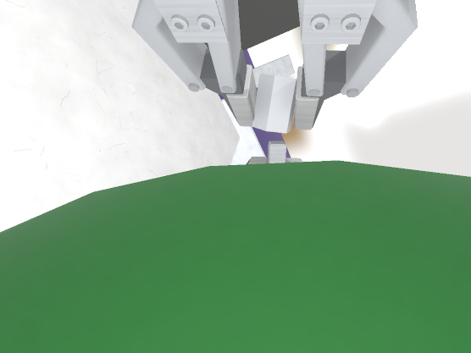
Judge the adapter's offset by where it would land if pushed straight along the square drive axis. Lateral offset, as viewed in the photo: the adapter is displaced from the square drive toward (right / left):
Left

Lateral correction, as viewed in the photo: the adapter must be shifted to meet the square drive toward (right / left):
Right

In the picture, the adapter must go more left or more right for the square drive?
More right

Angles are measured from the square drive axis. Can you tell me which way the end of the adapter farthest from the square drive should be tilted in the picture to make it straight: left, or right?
Left
